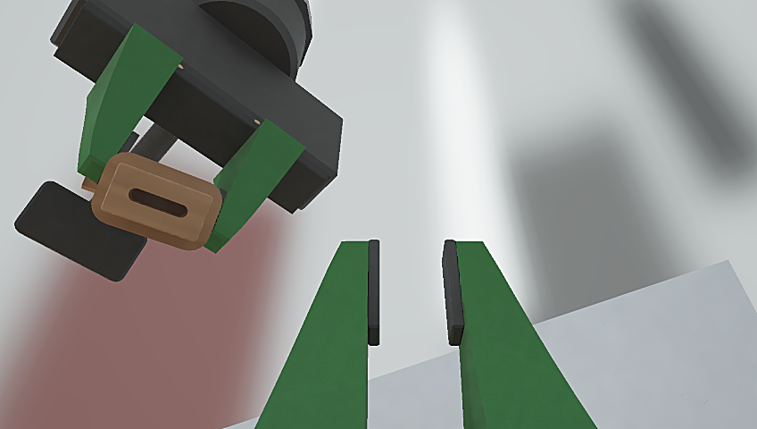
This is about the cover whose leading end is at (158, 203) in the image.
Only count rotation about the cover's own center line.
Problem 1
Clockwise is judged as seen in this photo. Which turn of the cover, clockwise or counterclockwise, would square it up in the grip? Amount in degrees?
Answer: 12 degrees clockwise
